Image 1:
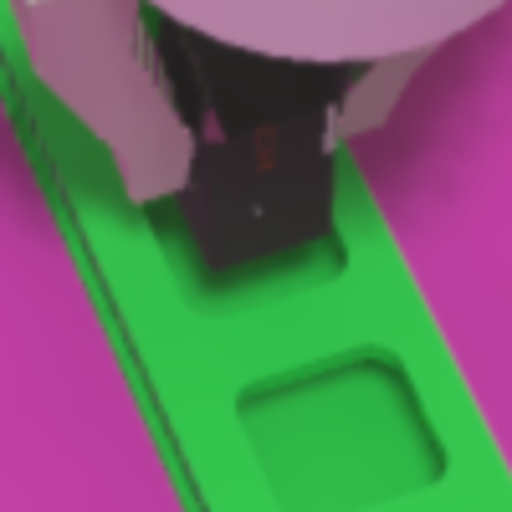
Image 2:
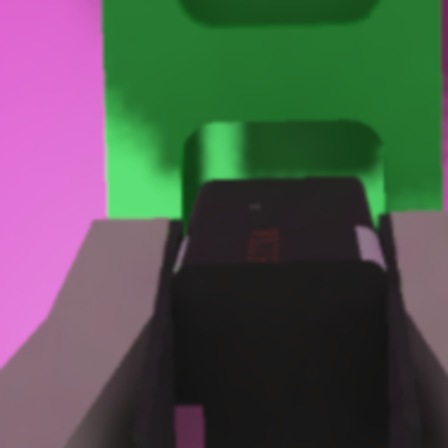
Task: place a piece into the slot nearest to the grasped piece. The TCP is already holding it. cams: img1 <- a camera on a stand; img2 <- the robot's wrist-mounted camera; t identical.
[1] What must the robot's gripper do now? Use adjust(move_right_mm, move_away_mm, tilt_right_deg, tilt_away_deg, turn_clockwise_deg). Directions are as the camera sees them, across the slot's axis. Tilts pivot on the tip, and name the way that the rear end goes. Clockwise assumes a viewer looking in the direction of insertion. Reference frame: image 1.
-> adjust(-0.7, 1.9, 0, 0, 0)
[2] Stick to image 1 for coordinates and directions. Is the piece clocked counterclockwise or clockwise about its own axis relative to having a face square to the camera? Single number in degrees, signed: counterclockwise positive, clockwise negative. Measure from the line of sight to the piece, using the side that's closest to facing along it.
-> 21
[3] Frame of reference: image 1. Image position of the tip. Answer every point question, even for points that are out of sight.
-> [249, 201]
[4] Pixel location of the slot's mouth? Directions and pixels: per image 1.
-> [245, 232]
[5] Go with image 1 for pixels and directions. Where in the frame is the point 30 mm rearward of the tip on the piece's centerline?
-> [249, 97]
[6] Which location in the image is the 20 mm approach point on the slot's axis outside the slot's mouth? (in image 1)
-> [244, 166]
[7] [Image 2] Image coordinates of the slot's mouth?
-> [284, 222]
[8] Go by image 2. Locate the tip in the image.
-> [283, 259]
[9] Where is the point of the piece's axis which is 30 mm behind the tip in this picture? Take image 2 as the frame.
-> [281, 340]
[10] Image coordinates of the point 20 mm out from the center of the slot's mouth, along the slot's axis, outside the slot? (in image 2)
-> [282, 263]
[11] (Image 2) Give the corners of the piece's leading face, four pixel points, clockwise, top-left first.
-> [197, 179], [365, 175], [368, 338], [202, 343]
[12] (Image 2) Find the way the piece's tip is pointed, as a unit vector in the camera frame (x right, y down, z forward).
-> [-0.02, -0.07, 1.00]
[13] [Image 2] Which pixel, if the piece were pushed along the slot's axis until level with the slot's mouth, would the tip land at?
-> [284, 234]
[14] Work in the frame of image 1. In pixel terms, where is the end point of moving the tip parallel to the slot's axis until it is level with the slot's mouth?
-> [249, 241]
